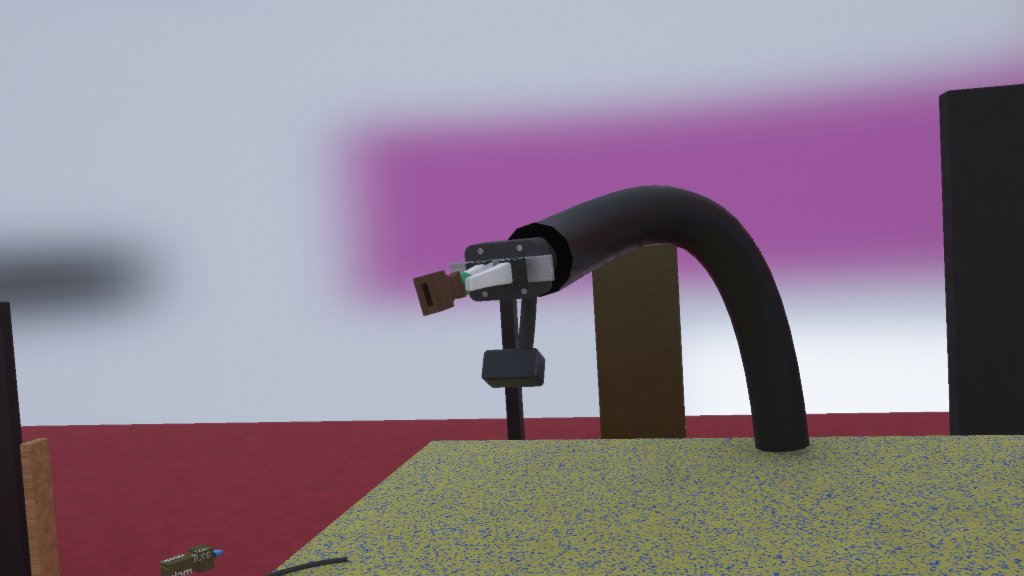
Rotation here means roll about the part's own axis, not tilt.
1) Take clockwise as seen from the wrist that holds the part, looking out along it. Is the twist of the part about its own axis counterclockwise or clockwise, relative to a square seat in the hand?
Clockwise
